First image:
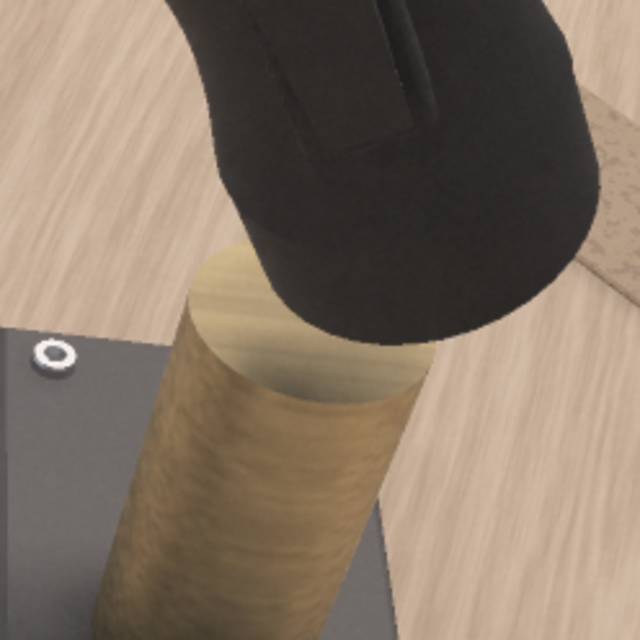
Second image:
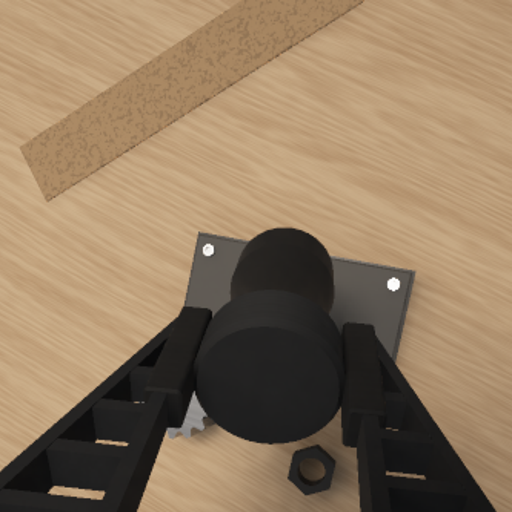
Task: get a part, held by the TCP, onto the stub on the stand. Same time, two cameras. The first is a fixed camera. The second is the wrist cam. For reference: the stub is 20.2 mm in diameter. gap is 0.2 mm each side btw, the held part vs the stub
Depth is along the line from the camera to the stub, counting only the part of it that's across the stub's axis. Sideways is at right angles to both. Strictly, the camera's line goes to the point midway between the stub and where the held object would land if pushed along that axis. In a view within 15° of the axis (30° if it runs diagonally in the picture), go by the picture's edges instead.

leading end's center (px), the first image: x=425, y=210
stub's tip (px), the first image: x=312, y=317
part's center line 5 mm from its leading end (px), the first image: x=410, y=170
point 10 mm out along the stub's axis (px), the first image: x=345, y=223
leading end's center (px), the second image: x=284, y=273
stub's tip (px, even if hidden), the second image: x=277, y=293
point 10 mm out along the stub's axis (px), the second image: x=271, y=289
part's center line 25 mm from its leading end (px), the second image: x=278, y=317
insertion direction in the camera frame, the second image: [0.18, -0.03, 0.98]
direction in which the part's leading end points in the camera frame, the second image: [0.10, -0.54, 0.84]
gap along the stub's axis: 14.9 mm
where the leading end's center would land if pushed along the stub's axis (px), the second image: x=292, y=280
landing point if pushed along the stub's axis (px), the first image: x=371, y=352
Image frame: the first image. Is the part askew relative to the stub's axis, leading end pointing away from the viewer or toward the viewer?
away
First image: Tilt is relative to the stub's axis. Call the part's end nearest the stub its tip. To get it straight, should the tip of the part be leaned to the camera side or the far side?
Lean it 20° to the camera side.
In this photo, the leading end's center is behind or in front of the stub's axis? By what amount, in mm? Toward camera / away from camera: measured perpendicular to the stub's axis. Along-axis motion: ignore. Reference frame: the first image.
in front, 1.9 mm
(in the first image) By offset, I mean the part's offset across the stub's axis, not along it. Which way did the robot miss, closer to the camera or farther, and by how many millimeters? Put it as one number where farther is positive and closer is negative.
-1.9 mm
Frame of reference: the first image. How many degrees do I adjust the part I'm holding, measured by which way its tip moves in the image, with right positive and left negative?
-24°
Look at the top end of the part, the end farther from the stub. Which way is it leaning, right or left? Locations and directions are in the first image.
Left
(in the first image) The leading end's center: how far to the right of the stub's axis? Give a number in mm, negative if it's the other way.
+5.3
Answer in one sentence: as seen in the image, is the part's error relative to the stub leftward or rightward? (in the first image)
Its error is rightward.
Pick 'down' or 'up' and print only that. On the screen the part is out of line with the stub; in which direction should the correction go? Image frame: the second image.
down
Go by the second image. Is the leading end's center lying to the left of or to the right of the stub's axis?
right
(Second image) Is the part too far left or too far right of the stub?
right
